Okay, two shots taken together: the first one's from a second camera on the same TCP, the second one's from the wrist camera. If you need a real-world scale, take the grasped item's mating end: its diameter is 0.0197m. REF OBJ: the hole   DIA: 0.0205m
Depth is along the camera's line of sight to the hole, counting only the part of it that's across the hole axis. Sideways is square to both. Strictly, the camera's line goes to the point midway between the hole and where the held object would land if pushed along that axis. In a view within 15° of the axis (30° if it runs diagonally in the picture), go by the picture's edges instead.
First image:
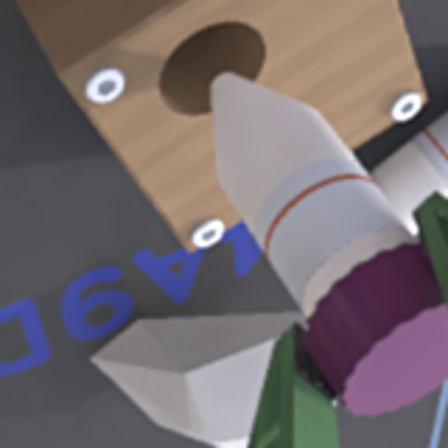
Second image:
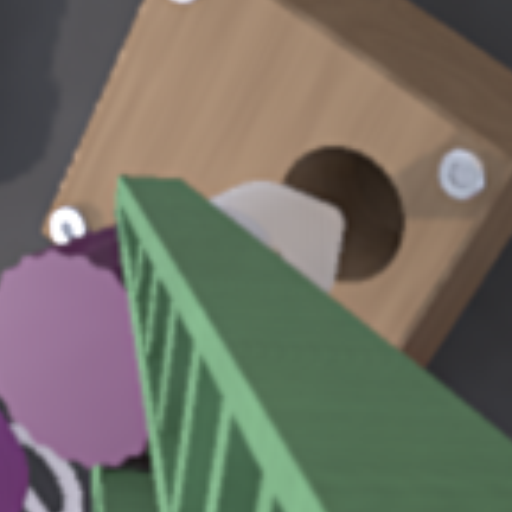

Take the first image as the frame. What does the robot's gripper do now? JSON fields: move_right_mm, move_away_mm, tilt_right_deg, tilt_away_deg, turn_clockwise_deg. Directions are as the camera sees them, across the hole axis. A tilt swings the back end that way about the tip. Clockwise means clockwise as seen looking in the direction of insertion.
{"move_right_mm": 0.0, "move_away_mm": 0.0, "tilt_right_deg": 0, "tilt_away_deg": 0, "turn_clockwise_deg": 0}
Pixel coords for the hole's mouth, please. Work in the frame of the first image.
x=213, y=69
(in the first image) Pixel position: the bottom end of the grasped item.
x=223, y=84
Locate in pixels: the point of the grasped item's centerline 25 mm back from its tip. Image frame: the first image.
x=293, y=181
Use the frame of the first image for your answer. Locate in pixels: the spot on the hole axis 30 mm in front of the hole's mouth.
x=295, y=184
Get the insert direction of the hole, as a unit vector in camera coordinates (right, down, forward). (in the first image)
[-0.45, -0.71, 0.54]
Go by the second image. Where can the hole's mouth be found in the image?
x=340, y=215
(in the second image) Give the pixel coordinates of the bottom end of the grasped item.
x=327, y=222
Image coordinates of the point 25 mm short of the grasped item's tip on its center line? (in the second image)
x=242, y=269
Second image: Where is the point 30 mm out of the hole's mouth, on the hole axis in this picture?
x=239, y=270
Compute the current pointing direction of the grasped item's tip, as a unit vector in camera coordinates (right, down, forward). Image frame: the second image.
[0.63, -0.28, 0.72]
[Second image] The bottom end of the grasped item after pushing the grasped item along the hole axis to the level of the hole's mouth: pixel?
x=340, y=215
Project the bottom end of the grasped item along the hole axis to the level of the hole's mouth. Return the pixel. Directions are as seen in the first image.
x=213, y=69
